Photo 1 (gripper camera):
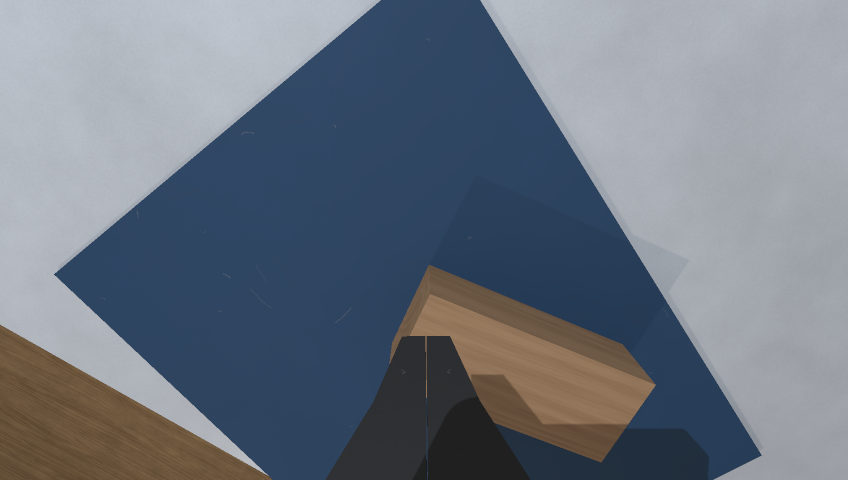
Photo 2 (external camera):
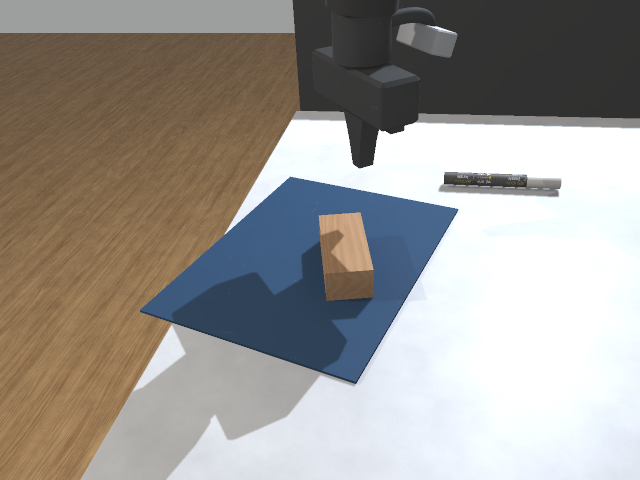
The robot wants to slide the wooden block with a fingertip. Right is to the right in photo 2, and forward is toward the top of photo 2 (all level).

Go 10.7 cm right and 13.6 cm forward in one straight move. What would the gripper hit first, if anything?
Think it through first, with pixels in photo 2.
Path of the gripper's tip: [362, 165] to [443, 112]
Height above the table: 8.8 cm to 8.8 cm
Nothing is in the way.
Answer: Nothing
